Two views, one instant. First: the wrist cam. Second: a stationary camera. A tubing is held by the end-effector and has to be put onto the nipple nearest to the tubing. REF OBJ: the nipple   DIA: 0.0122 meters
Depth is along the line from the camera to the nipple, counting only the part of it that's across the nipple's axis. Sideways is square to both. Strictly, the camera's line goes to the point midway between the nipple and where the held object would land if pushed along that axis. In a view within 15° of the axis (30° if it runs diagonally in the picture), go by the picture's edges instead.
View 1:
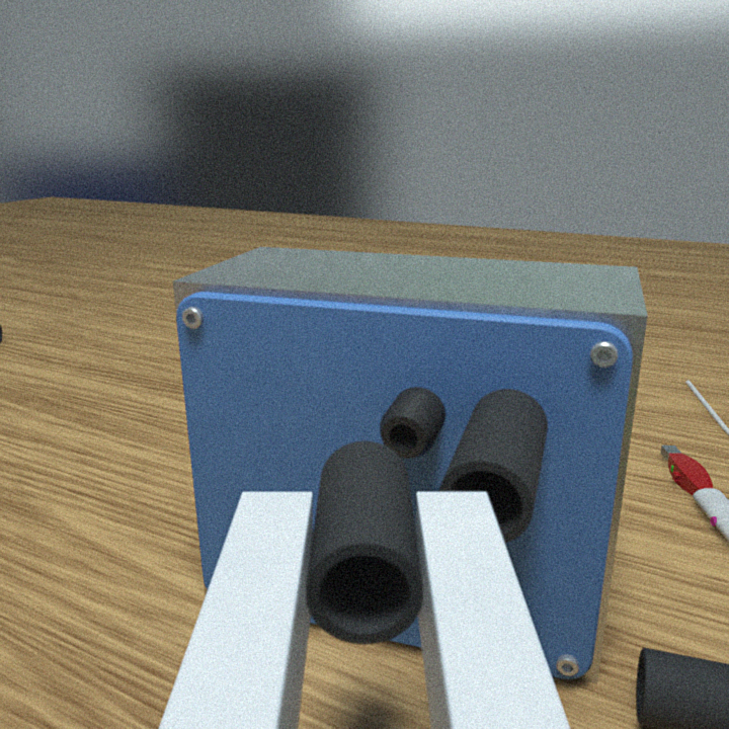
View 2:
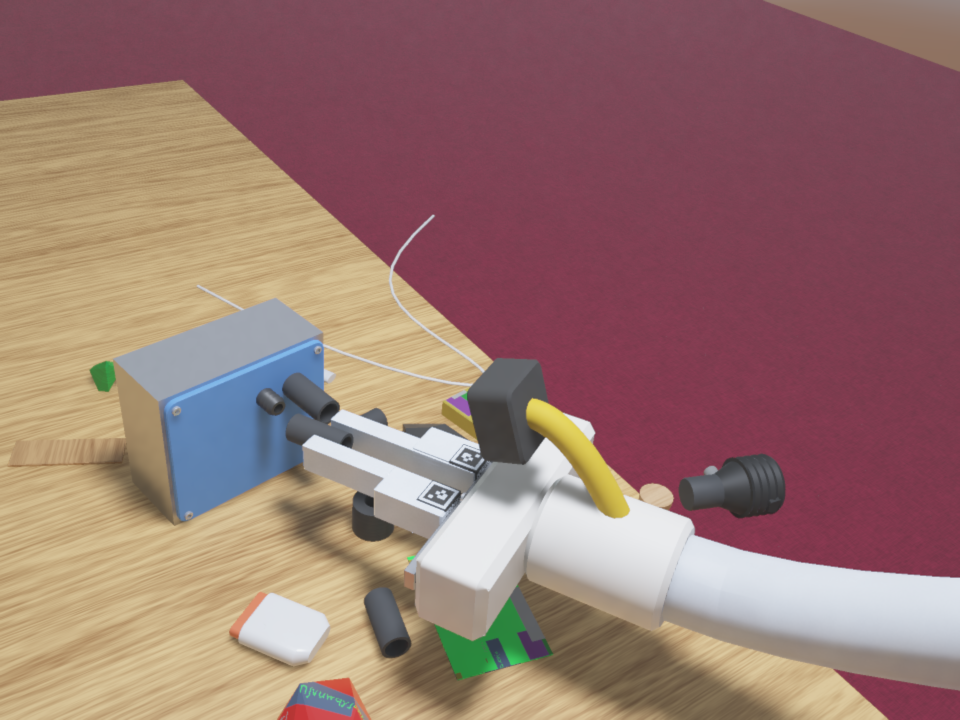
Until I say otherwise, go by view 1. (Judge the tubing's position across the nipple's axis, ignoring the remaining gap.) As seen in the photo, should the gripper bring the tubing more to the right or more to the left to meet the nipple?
It should bring it more to the right.
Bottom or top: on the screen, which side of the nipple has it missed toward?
bottom
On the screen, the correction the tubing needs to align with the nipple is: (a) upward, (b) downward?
(a) upward
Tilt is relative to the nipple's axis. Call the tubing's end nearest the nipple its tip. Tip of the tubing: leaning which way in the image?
Left
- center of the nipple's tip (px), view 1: (403, 437)
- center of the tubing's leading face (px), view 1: (364, 480)
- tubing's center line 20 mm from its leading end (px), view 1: (364, 539)
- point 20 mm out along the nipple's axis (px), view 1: (374, 484)
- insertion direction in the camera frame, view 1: [0.31, -0.33, 0.89]
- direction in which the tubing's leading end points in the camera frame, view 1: [0.00, -0.30, 0.95]
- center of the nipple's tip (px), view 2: (278, 408)
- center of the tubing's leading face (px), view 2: (293, 427)
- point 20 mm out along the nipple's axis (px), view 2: (299, 426)
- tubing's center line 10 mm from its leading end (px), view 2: (308, 433)
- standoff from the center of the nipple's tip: 18.2 mm
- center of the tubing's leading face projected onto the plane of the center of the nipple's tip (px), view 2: (274, 411)
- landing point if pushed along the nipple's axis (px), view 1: (391, 439)
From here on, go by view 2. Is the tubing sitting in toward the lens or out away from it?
in
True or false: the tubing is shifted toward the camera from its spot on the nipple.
True
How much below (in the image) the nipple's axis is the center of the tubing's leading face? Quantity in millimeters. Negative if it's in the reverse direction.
+2.4
